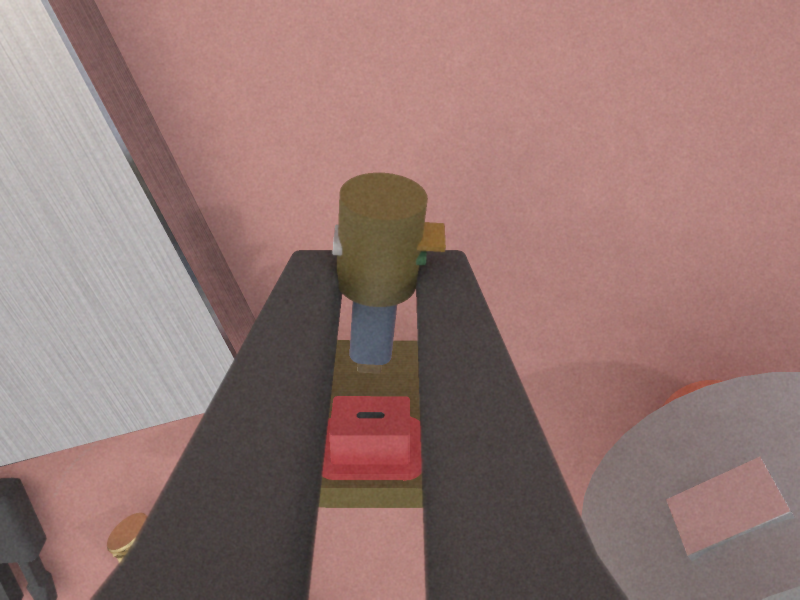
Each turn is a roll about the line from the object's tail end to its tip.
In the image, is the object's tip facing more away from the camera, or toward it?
Away
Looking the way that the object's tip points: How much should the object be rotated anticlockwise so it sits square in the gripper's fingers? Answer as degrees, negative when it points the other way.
0.5
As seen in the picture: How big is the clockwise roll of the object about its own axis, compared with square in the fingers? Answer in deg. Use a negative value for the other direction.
0.5
